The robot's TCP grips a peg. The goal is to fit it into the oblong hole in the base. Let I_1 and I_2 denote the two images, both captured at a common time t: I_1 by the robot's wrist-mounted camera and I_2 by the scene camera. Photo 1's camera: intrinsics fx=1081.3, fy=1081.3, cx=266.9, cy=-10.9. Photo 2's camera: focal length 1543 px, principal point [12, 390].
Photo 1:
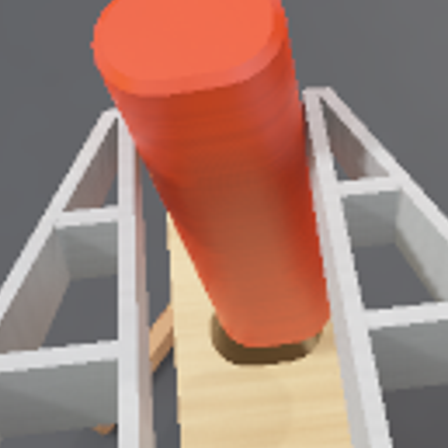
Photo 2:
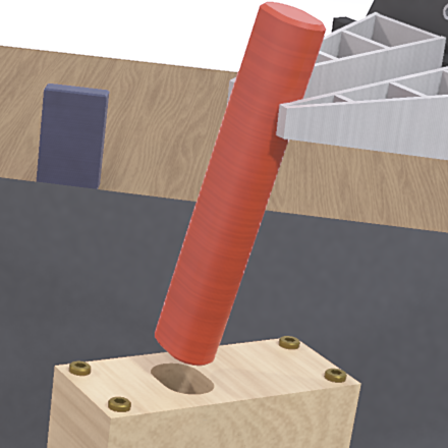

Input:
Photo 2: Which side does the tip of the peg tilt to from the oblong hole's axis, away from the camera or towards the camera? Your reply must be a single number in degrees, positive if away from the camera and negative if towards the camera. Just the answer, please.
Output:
1
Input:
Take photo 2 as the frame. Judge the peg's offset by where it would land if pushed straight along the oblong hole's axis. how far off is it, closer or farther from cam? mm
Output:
farther, 1.8 mm
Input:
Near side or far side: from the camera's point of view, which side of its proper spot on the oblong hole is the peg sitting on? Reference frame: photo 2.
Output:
Far side
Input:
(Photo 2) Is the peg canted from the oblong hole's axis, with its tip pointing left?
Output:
yes
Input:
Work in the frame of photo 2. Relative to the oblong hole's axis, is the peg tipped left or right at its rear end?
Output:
right
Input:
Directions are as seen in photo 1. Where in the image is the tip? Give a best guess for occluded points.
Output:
[276, 306]
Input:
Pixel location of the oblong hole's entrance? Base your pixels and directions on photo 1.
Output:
[266, 325]
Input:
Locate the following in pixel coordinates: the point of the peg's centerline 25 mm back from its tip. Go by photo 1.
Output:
[262, 261]
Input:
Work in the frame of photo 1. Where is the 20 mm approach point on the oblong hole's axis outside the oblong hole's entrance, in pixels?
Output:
[264, 277]
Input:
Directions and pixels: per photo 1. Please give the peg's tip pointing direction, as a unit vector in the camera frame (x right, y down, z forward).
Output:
[0.10, 0.54, 0.83]
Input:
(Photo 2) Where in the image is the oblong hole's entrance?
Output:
[182, 378]
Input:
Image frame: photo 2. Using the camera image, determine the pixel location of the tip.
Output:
[183, 350]
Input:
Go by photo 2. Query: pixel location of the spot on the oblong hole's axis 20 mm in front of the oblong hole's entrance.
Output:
[190, 315]
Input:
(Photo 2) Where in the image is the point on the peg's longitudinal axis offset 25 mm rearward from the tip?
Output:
[208, 273]
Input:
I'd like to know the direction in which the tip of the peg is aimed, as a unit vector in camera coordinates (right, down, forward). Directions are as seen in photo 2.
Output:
[-0.24, 0.86, 0.45]
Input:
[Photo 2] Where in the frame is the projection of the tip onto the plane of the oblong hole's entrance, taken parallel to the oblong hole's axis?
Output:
[179, 375]
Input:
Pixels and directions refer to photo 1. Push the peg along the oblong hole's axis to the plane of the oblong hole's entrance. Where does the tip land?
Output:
[276, 325]
